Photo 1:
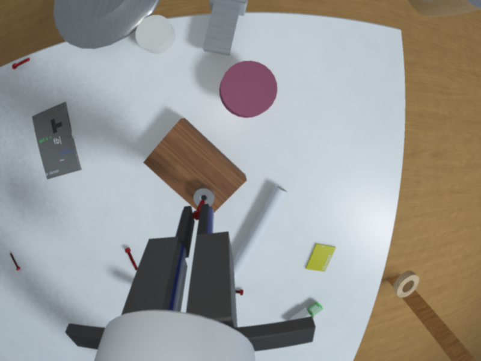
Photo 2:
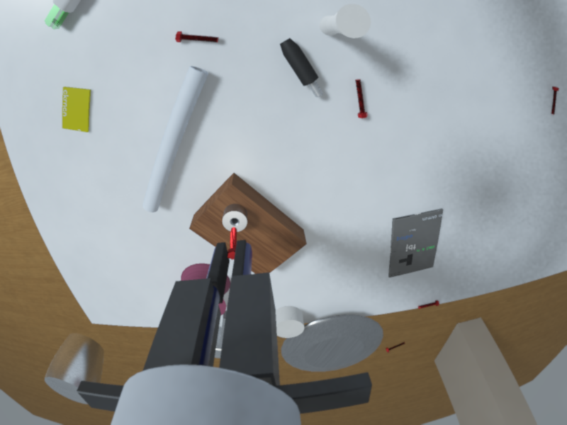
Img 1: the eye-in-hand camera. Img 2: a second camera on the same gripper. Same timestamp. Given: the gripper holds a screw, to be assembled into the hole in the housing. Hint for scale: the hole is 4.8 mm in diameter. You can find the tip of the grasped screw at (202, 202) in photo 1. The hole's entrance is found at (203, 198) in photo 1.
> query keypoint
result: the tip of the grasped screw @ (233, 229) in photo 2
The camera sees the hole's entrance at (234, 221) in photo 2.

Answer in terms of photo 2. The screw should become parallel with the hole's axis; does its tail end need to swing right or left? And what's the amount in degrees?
2 degrees left

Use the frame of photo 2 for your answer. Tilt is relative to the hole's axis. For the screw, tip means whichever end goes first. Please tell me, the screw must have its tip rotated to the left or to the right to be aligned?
To the right.

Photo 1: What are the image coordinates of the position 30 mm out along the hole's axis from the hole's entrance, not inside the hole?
(199, 212)

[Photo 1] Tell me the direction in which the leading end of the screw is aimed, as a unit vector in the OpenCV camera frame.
[0.00, -0.27, 0.96]

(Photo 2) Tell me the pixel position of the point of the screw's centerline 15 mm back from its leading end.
(233, 243)

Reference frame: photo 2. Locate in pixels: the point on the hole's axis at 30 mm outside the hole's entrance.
(231, 250)

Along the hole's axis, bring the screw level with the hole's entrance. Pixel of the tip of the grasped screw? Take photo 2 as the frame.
(234, 221)

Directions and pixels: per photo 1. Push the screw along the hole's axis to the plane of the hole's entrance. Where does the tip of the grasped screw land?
(203, 198)
